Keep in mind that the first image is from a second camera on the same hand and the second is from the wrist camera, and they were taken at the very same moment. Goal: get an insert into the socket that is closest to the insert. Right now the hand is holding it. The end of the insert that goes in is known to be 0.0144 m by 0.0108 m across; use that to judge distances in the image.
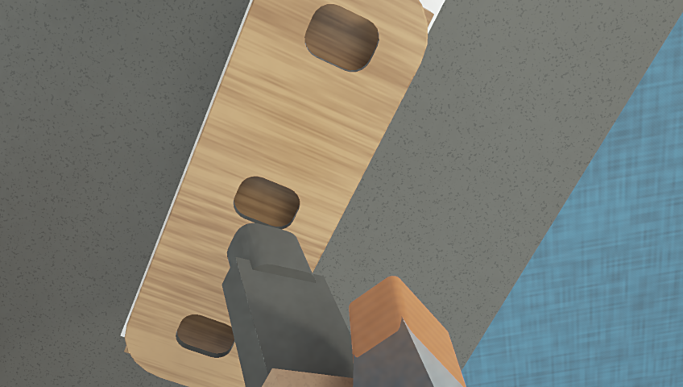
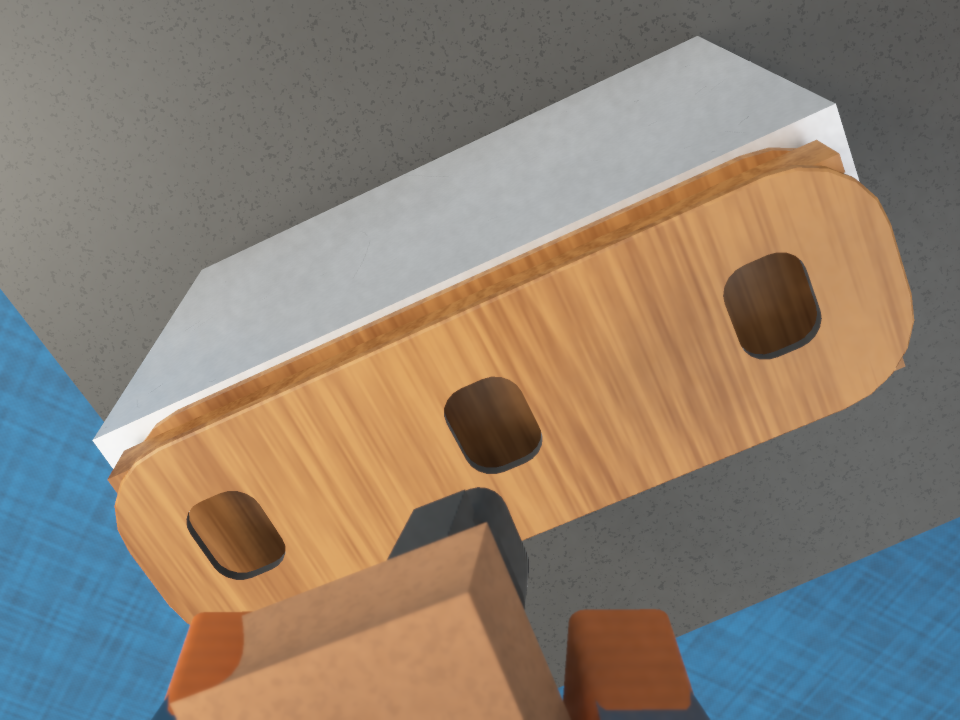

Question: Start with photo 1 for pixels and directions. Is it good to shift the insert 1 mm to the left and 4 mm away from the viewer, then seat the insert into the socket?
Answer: No. Swing the insert's tail end 17.4° to the left and 4.3° toward the viewer, pivoting on its tip. Then make that move, and push it straight in.
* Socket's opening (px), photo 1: [266, 203]
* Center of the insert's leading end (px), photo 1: [262, 246]
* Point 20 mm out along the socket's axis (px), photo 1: [259, 241]
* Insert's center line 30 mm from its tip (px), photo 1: [298, 348]
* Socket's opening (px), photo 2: [493, 426]
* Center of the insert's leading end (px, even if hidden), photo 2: [479, 542]
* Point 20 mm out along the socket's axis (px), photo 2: [501, 495]
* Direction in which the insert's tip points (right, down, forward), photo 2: [0.09, -0.14, 0.99]
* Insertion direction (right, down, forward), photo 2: [-0.04, -0.41, 0.91]
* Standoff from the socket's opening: 29 mm
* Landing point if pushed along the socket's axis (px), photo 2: [471, 435]
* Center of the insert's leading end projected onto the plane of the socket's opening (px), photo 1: [272, 191]
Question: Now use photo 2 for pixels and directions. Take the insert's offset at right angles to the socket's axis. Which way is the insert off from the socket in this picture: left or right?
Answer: left
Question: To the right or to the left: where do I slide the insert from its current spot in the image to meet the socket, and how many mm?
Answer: To the right, 4 mm
